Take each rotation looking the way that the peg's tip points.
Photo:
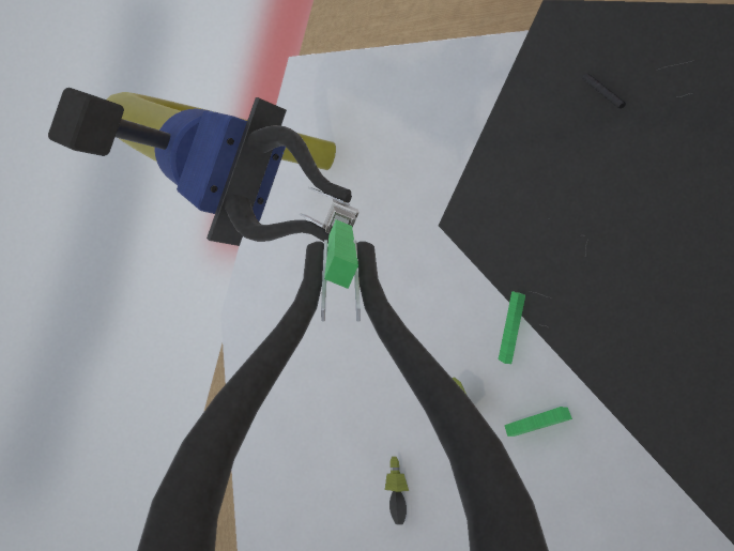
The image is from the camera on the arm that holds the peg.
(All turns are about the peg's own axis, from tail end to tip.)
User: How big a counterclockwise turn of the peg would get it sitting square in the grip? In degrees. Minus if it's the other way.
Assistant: 23

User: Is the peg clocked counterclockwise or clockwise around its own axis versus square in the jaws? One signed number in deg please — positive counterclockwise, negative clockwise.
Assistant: -23
